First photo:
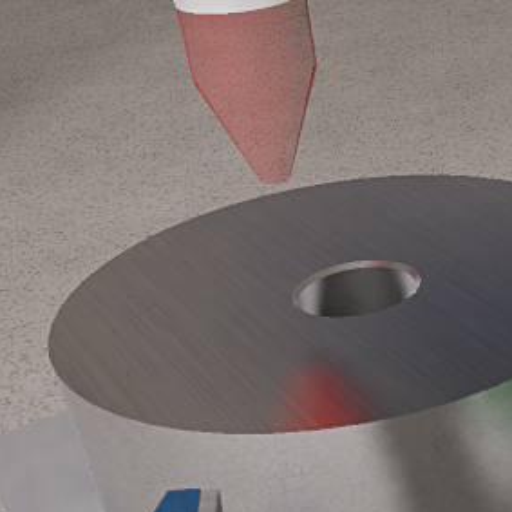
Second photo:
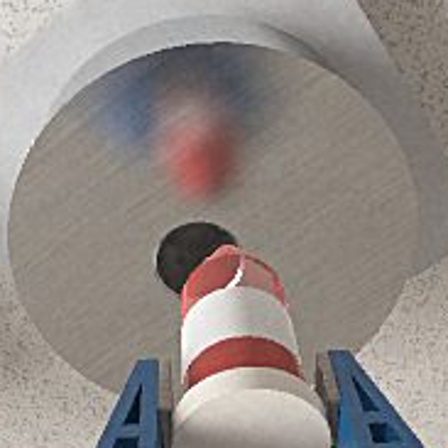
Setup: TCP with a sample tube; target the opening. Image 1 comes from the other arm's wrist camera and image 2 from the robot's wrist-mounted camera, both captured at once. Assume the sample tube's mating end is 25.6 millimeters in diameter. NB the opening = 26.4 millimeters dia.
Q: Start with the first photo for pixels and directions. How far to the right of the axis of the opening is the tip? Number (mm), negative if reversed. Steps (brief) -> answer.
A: Tip at (275, 179), opening at (356, 287)
Gap along the axis ≈ 23.6 mm
Pushed straight in, it lands at (296, 278)
Its miss has a component of 57.2 px to the left
Scale that way ≈ 4.47 px/mm
Offset = 57.2 / 4.47 = 12.8 mm
Answer: -12.8

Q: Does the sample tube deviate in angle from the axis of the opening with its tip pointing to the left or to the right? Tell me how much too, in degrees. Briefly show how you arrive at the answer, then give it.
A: Tip at (275, 179)
30 mm back along its center line: (248, 36)
If it were straight, that would be at (245, 35)
The difference has a component of 2.7 px to the right
At about 5.0 px/mm, that's 2.7 / 5.0 = 0.5 mm
Its tail end leans asin(0.5 / 30) = 1° that way, so its tip points to the left
Answer: Left, 1 degree

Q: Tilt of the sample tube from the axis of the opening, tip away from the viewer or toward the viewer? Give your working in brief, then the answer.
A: Tip at (275, 179)
30 mm back along its center line: (248, 36)
If it were straight, that would be at (245, 35)
The difference has a component of 1.3 px toward the viewer
At about 1.09 px/mm, that's 1.3 / 1.09 = 1.2 mm
Its tail end leans asin(1.2 / 30) = 2° that way, so its tip points away from the viewer
Answer: Away

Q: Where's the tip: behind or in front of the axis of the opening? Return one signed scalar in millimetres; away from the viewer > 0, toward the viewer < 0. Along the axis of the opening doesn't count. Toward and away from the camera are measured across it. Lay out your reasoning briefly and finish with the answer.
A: The first photo: tip at (275, 179), opening at (356, 287)
The second photo: tip at (227, 254), opening at (198, 263)
Let g be the gap along the axis, d the offset away from the first photo's camera, and s the offset to the right in the first photo
s ≈ -12.8 mm
In the first photo it looks 25.7 mm out along the axis: 0.91 g + 0.41 d + 0.01 s = 25.7
In the second photo it looks 8.3 mm across the axis (right is positive): 0.99 d + 0.15 s = 8.3
Solving: g = 23.7 mm, d = 10.3 mm
Answer: +10.3
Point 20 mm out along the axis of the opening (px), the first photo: (341, 201)
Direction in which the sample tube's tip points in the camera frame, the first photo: [0.08, 0.81, 0.58]
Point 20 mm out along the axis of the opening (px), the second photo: (202, 295)
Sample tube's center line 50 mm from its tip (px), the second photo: (241, 365)
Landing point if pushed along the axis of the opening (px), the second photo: (220, 219)

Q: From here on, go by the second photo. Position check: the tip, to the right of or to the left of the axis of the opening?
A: Right

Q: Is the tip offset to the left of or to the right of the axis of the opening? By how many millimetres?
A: Right, 8.9 mm
